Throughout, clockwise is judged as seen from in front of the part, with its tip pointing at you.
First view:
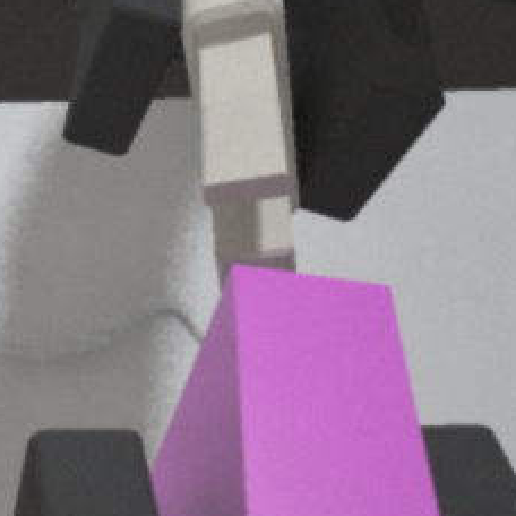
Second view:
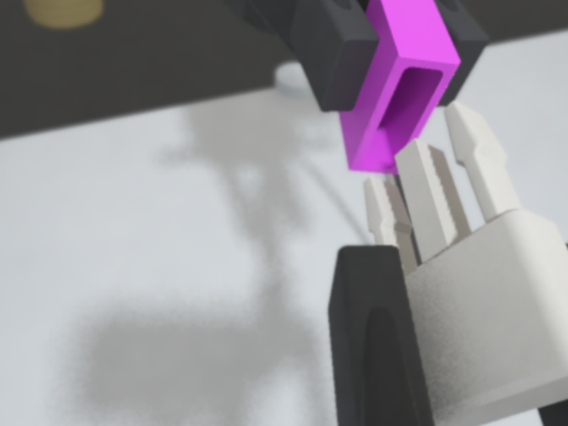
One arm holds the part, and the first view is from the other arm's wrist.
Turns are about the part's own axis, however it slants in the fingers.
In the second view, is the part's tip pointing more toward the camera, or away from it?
Away

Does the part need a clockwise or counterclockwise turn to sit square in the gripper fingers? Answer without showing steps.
Clockwise

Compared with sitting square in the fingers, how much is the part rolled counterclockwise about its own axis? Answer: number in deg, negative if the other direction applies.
31.0

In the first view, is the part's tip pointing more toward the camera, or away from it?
Toward
